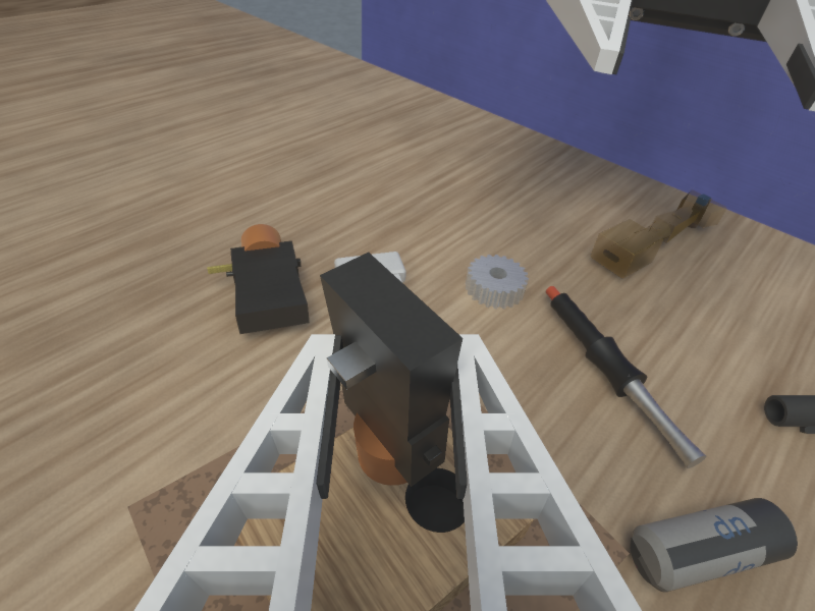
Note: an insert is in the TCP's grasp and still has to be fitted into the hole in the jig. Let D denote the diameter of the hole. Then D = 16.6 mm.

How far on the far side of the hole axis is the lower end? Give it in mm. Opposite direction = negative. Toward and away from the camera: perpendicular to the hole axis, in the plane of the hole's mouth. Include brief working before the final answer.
Lower end at x=393, y=452, hole at x=438, y=498
Gap along the axis ≈ 15.9 mm
Pushed straight in, it lands at x=390, y=485
Its miss has a component of 4.5 px further from the camera
Scale that way ≈ 3.82 px/mm
Offset = 4.5 / 3.82 = 1.2 mm
=> +1.2
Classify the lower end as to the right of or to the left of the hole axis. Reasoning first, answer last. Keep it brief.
Lower end at x=393, y=452, hole at x=438, y=498
Gap along the axis ≈ 15.9 mm
Pushed straight in, it lands at x=390, y=485
Its miss has a component of 49.4 px to the left
Scale that way ≈ 4.02 px/mm
Offset = 49.4 / 4.02 = 12.3 mm
=> left
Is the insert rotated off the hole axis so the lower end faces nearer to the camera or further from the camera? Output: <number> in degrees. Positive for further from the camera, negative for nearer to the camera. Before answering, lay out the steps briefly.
If it were straight, the insert would be seen about 30° from end-on
It's seen about 27° from end-on
Its top leans 30 - 27 = 3° nearer to the camera, so its lower end points further from the camera
=> +3
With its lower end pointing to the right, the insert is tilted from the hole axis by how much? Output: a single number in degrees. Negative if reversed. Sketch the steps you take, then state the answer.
Lower end at x=393, y=452
30 mm back along its center line: x=390, y=375
If it were straight, that would be at x=400, y=370
The difference has a component of 9.0 px to the left
At about 5.31 px/mm, that's 9.0 / 5.31 = 1.7 mm
Its top leans asin(1.7 / 30) = 3° that way, so its lower end points to the right
=> +3
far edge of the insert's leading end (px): x=399, y=423
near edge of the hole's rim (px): x=434, y=532
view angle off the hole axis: 26°
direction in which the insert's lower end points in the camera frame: [0.00, 0.69, 0.72]
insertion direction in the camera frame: [-0.06, 0.72, 0.69]
